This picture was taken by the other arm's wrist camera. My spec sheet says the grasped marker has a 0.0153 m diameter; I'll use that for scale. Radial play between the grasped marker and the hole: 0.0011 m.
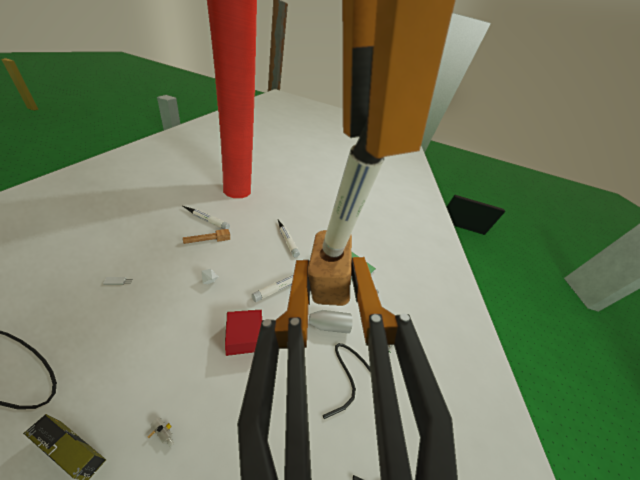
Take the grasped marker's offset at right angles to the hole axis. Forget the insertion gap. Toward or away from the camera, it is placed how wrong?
Too far away from the camera
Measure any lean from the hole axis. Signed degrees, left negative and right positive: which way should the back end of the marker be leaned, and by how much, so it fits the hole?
-12°
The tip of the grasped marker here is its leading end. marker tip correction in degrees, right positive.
12
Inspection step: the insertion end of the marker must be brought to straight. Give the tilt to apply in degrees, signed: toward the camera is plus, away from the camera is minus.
18°
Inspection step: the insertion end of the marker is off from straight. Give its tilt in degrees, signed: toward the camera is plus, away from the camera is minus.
-18°
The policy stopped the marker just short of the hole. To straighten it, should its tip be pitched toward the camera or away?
Its tip should be pitched toward the camera.
